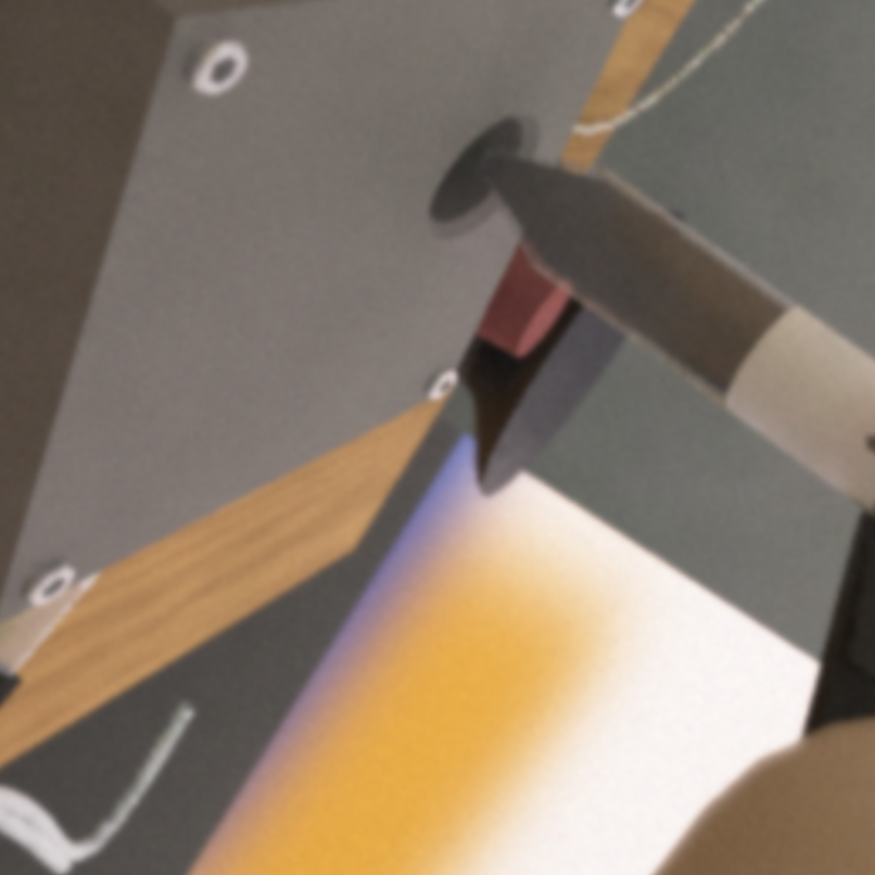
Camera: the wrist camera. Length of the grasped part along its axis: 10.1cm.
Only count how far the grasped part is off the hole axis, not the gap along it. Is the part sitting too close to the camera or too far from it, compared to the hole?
Too close
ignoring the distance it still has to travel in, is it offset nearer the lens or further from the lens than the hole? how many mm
nearer the lens, 3.3 mm
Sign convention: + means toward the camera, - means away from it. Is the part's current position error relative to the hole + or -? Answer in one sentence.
The error is +.
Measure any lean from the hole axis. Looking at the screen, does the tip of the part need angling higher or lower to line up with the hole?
Higher
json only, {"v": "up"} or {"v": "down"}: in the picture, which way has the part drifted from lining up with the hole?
{"v": "up"}
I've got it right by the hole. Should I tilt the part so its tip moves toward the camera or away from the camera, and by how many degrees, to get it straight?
Tip toward the camera, 3°
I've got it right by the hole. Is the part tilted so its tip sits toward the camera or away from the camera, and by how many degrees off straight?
Tip away from the camera, 3°
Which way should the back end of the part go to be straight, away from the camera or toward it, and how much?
Away from the camera, 3 degrees.
